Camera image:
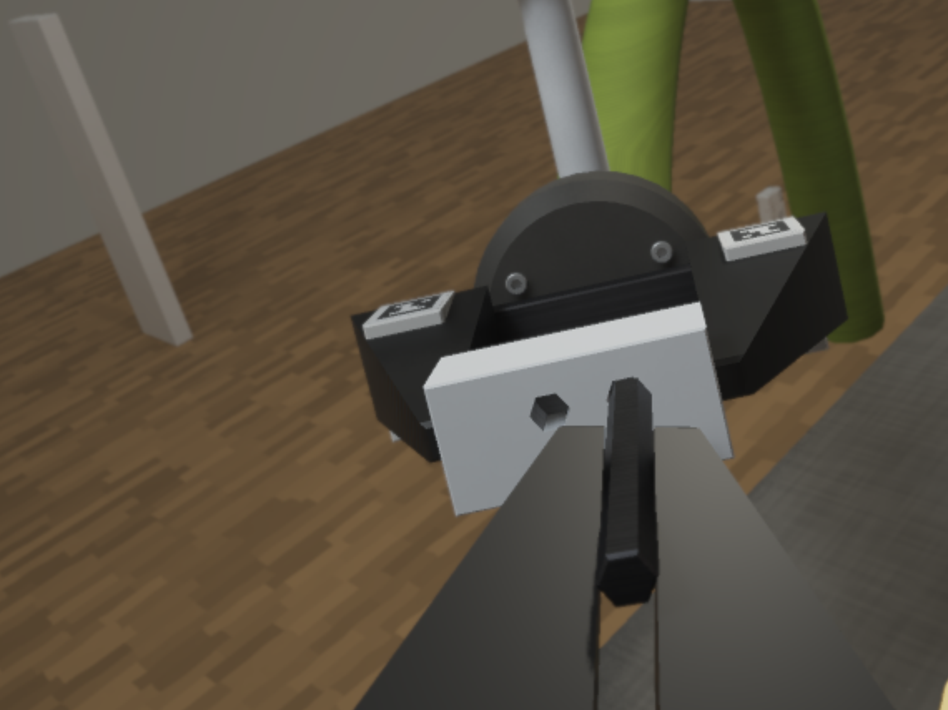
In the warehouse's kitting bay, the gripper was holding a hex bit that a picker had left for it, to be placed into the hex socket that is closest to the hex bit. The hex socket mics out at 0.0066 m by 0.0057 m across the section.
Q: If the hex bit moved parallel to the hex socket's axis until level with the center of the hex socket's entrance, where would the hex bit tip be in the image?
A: [630, 374]
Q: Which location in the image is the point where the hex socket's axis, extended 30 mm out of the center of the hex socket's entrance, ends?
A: [624, 473]
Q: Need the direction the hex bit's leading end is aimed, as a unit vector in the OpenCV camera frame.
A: [0.01, -0.12, 0.99]
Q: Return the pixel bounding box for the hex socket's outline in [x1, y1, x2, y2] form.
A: [606, 377, 646, 415]
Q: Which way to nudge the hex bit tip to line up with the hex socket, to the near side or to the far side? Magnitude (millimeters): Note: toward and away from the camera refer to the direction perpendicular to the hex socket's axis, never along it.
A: far side, 3.5 mm
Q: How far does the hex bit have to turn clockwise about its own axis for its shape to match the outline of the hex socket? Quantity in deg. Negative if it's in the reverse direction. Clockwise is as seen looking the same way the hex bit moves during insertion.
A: -2.1
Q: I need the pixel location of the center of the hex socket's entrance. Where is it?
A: [626, 396]
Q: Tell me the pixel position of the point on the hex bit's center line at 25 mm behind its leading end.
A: [628, 464]
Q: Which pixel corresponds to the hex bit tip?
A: [630, 396]
